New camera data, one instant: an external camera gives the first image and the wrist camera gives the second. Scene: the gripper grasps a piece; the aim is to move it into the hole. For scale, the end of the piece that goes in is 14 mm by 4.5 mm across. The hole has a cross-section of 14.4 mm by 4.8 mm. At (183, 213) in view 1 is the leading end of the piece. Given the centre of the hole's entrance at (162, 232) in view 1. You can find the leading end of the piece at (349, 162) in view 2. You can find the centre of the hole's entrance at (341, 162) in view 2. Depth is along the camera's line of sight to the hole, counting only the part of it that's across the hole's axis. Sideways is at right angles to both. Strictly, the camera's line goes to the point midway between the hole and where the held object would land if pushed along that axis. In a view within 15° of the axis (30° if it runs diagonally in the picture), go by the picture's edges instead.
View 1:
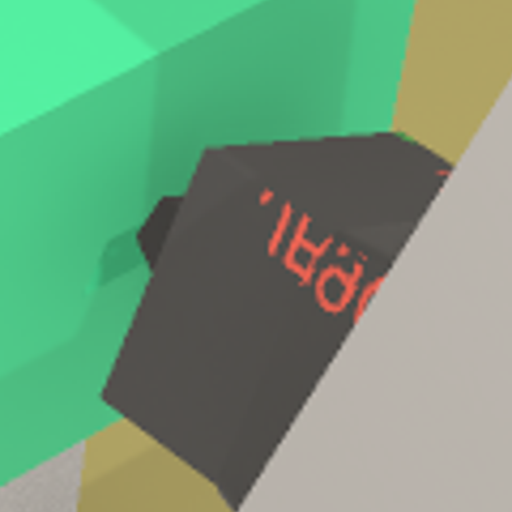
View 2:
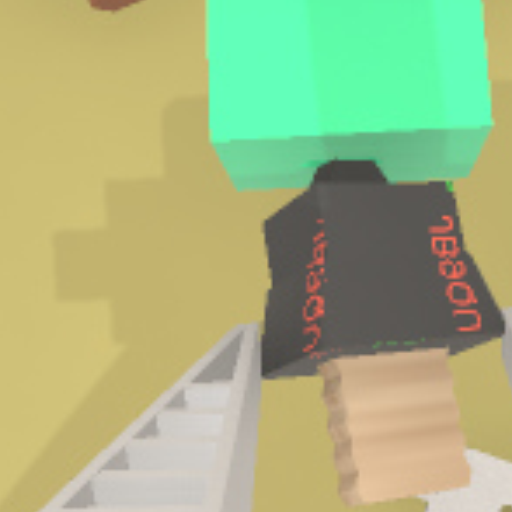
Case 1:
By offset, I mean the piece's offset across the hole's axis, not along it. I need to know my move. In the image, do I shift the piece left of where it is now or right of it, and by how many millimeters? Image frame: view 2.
Left of it, 1.3 mm
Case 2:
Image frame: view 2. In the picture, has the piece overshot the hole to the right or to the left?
It has overshot to the right.
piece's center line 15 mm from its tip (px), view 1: (342, 323)
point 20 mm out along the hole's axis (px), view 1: (350, 414)
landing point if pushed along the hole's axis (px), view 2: (348, 159)
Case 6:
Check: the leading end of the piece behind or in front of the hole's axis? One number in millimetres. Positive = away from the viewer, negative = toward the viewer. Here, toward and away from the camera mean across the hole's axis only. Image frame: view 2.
-1.8
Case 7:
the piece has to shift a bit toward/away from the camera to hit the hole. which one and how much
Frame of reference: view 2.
away, 1.8 mm
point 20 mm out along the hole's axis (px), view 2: (348, 284)
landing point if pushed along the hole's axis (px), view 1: (178, 208)
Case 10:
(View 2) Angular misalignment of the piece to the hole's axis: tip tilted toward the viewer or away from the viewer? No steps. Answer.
away
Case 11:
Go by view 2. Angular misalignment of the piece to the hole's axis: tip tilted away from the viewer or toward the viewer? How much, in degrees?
away, 5°
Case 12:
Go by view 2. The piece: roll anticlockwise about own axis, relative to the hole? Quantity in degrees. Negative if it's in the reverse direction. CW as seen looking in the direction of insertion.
-29
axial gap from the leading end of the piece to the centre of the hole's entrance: 0.5 mm
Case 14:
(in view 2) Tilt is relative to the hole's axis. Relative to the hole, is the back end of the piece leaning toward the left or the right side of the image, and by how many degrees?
Toward the right side, 6 degrees
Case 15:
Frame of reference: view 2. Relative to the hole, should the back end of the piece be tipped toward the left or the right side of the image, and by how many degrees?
Toward the left side, 6 degrees
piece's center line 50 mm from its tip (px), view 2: (404, 472)
